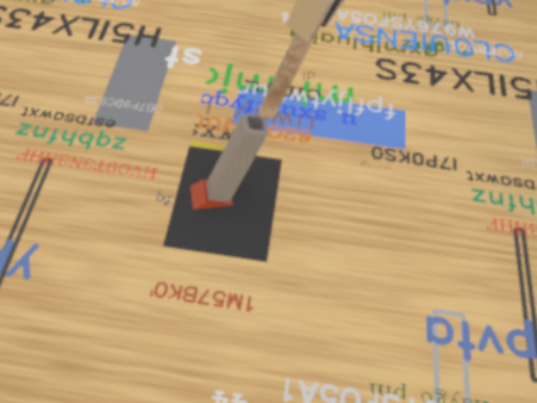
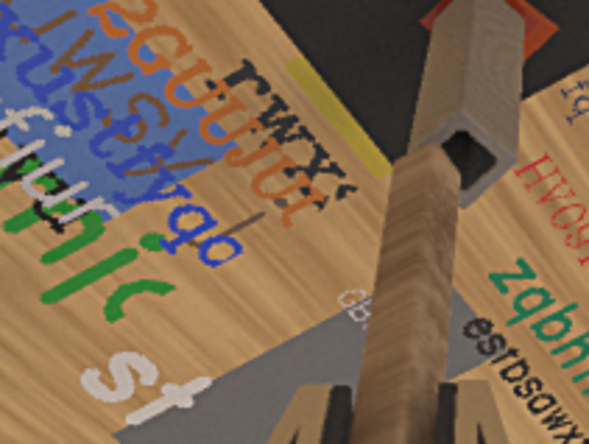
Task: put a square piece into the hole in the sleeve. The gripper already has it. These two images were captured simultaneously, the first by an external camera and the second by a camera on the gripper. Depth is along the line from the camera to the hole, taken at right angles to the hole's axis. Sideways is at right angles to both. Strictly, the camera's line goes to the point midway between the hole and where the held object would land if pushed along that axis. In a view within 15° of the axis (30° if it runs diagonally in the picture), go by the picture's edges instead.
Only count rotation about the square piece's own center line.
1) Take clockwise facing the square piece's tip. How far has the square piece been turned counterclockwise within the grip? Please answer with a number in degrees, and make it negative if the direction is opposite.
-30
